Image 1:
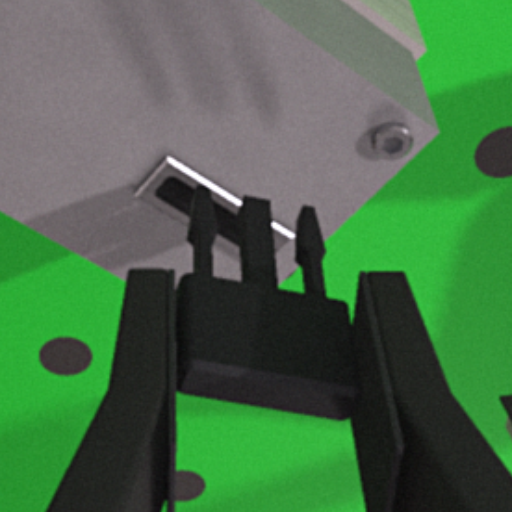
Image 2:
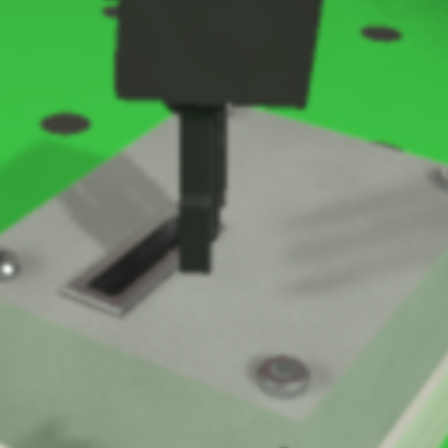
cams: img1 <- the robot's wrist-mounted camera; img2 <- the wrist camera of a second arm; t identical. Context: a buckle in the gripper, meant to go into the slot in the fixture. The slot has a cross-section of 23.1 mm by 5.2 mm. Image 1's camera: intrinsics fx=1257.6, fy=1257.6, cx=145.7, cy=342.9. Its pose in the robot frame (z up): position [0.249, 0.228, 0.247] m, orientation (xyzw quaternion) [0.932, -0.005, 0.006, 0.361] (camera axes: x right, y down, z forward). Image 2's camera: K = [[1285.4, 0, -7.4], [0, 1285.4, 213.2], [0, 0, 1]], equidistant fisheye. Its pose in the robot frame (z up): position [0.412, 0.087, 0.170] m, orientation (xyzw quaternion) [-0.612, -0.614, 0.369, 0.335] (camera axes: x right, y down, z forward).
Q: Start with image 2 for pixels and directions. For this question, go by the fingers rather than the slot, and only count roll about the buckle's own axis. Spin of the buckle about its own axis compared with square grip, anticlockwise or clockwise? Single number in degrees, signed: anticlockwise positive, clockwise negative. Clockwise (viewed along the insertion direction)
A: -12.9

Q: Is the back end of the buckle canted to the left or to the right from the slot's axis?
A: left

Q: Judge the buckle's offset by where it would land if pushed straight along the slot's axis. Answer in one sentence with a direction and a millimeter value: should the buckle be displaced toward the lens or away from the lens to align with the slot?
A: It should be displaced 4.7 mm away from the lens.

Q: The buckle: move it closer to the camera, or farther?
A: Farther

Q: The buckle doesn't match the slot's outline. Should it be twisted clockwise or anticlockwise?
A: clockwise

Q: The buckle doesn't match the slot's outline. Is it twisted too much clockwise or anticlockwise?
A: anticlockwise

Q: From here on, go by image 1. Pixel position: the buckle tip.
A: (253, 205)

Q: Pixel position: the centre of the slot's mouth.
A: (215, 217)

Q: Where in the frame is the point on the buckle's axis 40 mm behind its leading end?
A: (267, 383)

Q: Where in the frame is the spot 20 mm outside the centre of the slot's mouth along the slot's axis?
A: (222, 293)

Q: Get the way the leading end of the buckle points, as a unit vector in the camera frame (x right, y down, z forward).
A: [0.01, -0.70, 0.72]

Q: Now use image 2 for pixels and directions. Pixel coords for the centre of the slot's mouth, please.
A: (146, 254)

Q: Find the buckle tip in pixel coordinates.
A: (203, 235)

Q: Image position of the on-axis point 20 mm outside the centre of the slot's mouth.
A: (149, 123)

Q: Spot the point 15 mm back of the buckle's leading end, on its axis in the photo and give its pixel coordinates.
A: (204, 131)

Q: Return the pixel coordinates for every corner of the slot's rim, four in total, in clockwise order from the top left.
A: (83, 286), (174, 213), (205, 224), (115, 298)

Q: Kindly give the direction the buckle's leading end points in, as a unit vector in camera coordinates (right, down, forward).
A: [0.07, 0.87, 0.48]

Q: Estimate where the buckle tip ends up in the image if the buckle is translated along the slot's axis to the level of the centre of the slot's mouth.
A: (201, 274)

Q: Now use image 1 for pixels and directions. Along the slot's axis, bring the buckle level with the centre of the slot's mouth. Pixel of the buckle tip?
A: (250, 182)

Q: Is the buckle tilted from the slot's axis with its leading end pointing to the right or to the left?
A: right

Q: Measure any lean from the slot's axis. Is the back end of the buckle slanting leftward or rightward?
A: It slants leftward.
